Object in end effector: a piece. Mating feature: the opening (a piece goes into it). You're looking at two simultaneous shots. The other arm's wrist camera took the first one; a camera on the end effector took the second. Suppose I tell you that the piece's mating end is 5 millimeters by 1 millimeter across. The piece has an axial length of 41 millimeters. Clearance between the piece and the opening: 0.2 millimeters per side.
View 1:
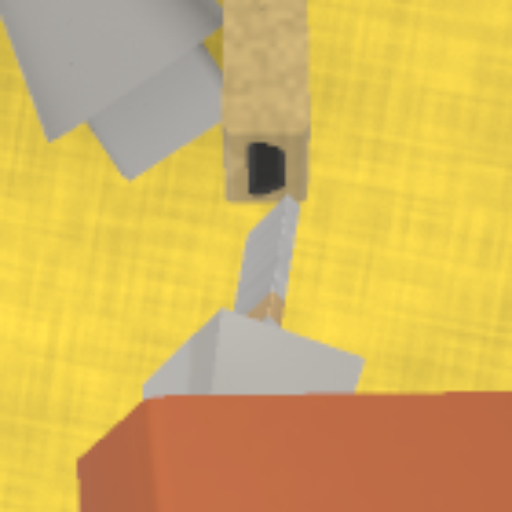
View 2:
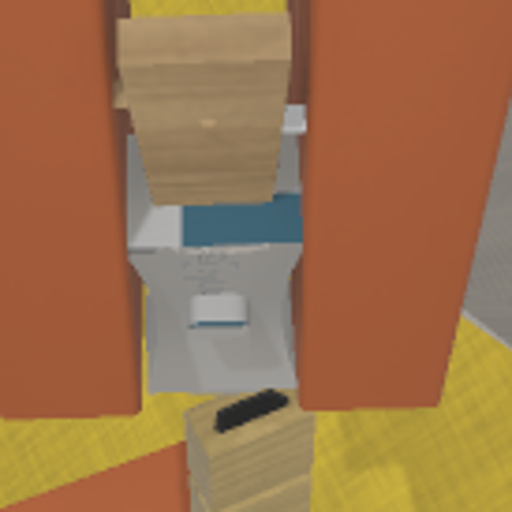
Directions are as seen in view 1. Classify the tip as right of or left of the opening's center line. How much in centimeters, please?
0.0 cm

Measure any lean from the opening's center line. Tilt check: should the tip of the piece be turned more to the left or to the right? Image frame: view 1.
left

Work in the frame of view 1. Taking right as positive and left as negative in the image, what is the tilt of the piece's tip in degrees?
9°

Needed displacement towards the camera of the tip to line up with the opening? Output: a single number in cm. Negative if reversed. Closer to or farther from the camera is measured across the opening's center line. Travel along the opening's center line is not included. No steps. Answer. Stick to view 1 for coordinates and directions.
-0.2

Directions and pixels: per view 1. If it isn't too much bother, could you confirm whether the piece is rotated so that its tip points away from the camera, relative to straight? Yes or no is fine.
Yes

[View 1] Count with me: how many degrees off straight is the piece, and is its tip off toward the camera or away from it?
5 degrees, away from the camera.

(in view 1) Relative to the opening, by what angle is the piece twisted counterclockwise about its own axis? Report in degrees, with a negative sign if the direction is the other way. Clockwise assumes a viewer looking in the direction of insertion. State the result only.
-24

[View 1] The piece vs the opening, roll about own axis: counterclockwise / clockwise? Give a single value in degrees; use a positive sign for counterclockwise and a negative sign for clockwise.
-24
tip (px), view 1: [275, 217]
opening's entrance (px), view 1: [266, 169]
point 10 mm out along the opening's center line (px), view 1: [267, 366]
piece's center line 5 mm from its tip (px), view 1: [259, 313]
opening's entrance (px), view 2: [249, 409]
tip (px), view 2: [224, 387]
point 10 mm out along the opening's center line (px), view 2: [248, 329]
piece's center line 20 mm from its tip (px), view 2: [216, 254]
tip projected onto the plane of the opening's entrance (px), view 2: [225, 413]
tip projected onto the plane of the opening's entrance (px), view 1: [275, 153]

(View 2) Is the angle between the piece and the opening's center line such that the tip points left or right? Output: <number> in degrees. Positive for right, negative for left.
0
